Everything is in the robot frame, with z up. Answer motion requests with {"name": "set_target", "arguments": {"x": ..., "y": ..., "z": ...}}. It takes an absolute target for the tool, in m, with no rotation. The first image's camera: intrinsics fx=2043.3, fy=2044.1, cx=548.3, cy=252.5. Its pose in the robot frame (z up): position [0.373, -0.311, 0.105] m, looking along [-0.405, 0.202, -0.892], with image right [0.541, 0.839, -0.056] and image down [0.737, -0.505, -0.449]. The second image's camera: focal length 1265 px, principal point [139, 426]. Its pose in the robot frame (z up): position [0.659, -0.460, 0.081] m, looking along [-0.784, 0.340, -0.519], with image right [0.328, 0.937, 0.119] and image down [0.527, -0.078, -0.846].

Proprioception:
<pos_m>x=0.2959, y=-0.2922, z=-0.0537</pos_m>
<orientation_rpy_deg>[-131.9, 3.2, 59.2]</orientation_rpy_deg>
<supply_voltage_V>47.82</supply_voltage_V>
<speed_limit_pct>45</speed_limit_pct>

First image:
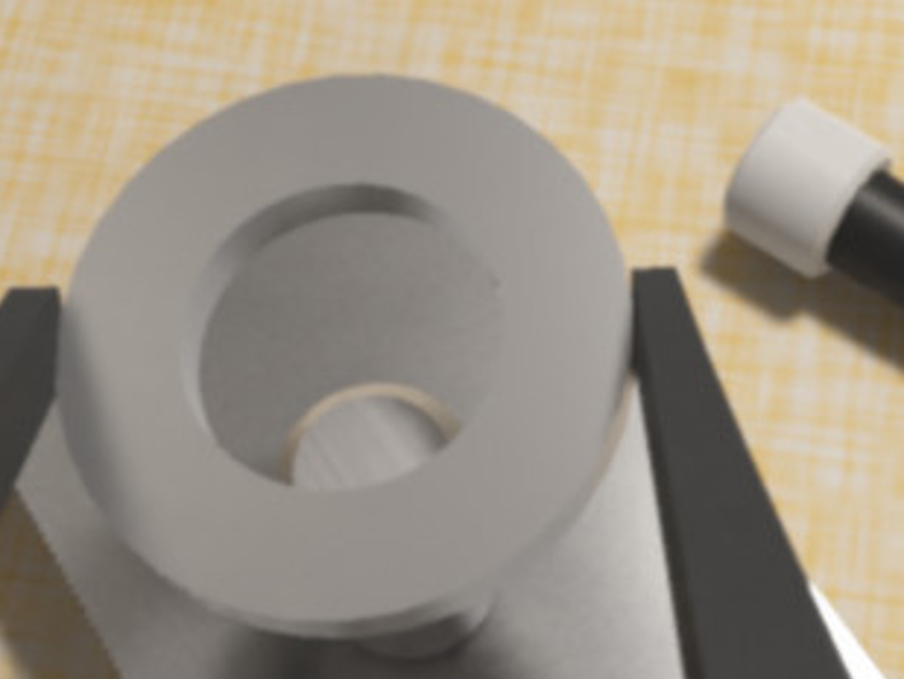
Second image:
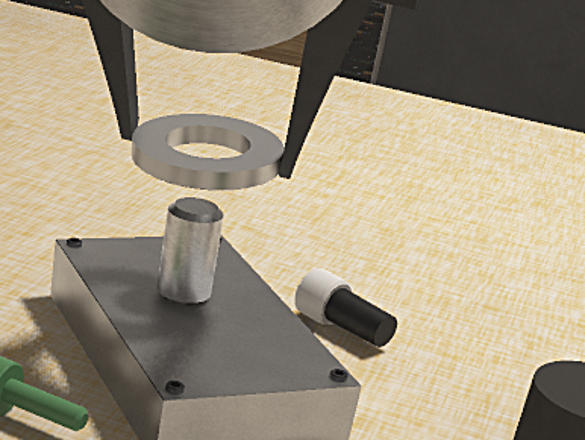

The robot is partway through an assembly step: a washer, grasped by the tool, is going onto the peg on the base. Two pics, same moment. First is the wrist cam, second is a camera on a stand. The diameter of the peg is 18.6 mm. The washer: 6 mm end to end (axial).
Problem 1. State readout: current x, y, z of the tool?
x=0.2959, y=-0.2922, z=-0.0537
